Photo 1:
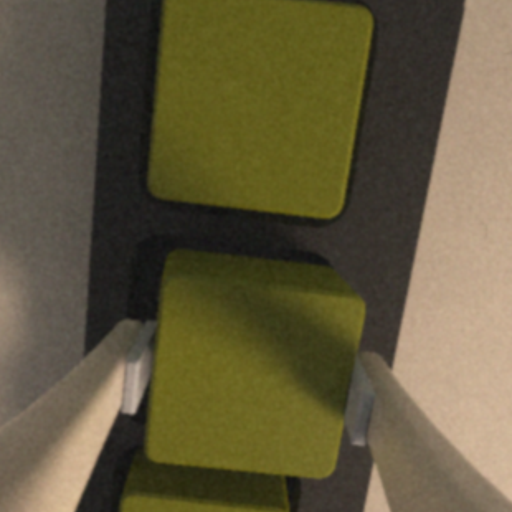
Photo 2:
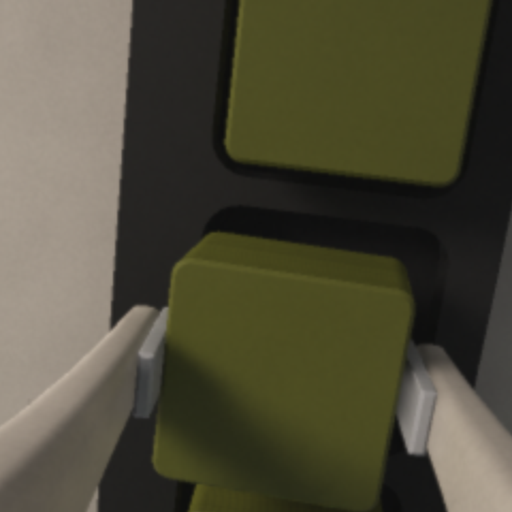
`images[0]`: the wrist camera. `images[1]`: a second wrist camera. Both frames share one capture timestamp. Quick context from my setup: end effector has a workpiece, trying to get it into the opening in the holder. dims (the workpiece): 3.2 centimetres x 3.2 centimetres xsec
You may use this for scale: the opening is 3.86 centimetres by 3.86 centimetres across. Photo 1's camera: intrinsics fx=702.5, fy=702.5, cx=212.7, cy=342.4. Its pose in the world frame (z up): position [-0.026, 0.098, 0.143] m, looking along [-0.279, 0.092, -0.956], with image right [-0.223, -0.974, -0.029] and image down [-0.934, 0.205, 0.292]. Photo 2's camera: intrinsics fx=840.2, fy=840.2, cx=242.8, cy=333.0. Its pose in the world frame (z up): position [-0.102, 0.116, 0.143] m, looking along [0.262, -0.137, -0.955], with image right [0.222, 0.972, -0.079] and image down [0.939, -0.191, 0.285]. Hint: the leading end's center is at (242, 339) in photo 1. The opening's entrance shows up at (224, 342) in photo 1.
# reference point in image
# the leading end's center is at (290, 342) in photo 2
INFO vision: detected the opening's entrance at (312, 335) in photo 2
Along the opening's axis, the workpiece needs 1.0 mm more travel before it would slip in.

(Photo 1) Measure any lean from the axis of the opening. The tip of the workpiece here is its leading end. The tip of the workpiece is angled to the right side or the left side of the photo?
It is angled to the left side.
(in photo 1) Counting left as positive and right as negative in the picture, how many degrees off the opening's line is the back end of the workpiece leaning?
-3.2°
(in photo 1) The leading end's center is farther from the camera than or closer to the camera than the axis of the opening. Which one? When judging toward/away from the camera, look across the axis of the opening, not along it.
closer
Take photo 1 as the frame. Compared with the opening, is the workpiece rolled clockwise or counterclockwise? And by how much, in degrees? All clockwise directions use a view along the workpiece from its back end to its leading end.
clockwise, 0.6°
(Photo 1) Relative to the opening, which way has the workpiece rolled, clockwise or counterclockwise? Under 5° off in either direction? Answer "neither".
neither
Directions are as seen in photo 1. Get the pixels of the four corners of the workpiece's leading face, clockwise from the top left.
(170, 250), (336, 270), (308, 422), (153, 405)
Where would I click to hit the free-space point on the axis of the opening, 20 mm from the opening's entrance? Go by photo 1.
(223, 377)
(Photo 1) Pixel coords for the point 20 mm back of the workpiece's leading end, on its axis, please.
(250, 376)
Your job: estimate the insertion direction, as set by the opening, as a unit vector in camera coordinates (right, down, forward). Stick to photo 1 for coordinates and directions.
[0.03, -0.29, 0.96]
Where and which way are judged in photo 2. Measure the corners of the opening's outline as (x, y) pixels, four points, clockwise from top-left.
(205, 200), (455, 232), (412, 461), (182, 429)
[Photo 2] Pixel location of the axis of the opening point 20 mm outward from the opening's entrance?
(312, 377)
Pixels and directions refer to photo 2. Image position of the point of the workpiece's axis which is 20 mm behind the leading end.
(279, 383)
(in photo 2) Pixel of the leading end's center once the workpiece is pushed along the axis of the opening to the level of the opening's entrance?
(291, 340)
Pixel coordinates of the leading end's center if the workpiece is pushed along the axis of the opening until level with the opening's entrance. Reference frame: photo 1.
(242, 338)
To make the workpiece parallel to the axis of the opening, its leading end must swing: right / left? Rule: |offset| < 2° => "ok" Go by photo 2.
left
